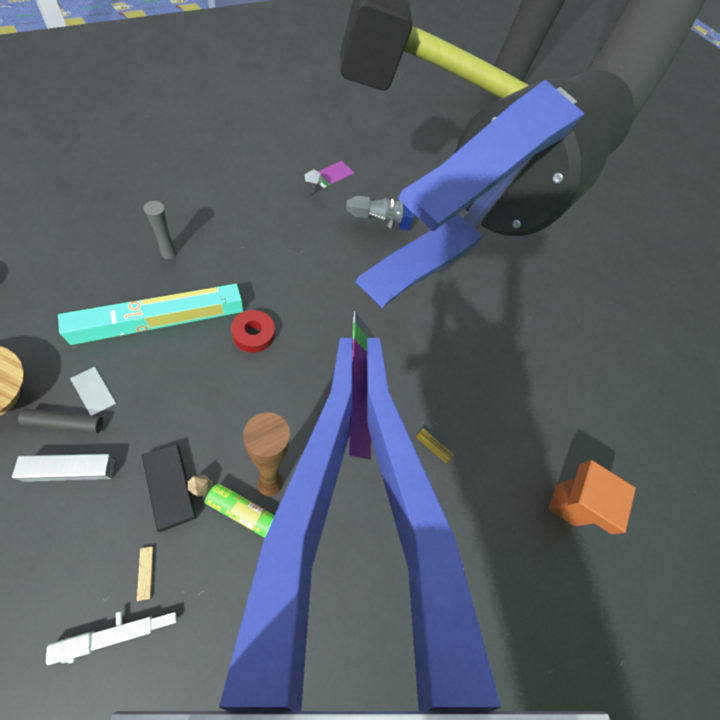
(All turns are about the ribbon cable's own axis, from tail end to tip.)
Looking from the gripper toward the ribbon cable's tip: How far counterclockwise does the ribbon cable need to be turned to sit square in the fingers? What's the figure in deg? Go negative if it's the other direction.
-17.7
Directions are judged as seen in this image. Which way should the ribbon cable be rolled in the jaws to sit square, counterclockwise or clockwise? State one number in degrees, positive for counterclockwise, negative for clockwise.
-17.7
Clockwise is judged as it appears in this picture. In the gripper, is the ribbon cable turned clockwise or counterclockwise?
Counterclockwise
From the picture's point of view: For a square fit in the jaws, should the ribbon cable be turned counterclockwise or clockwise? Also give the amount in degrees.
Clockwise, 17.7 deg
